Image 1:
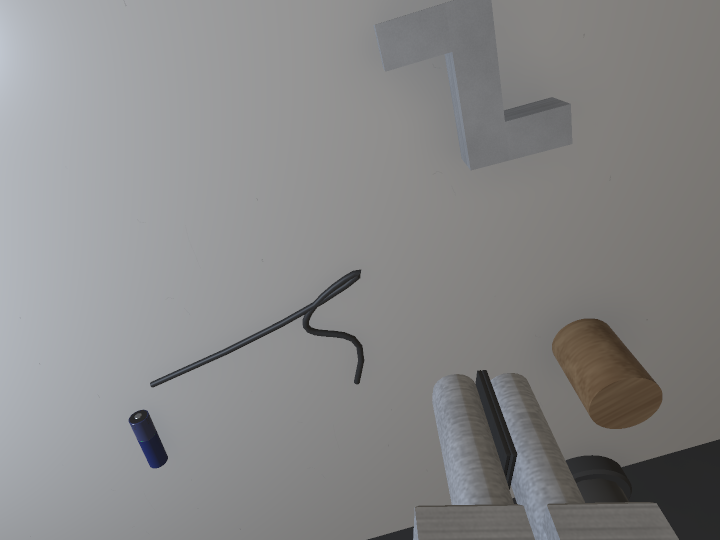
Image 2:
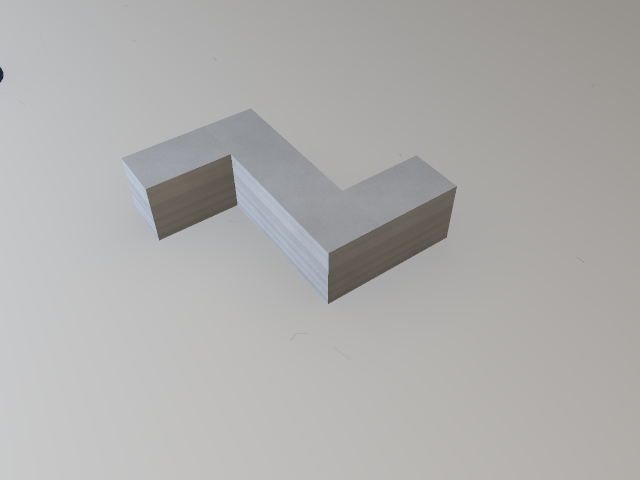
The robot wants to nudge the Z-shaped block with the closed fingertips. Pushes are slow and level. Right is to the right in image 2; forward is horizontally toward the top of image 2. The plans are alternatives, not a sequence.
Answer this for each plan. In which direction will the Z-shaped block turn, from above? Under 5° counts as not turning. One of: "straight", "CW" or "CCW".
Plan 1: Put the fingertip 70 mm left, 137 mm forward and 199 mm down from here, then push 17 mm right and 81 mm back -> CCW
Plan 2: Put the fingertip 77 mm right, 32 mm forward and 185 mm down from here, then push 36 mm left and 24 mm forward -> straight
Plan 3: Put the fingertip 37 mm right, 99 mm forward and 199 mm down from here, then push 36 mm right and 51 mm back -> CW
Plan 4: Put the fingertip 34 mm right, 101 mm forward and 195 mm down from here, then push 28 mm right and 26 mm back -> CW
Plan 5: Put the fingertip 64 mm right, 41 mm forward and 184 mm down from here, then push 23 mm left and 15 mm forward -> straight
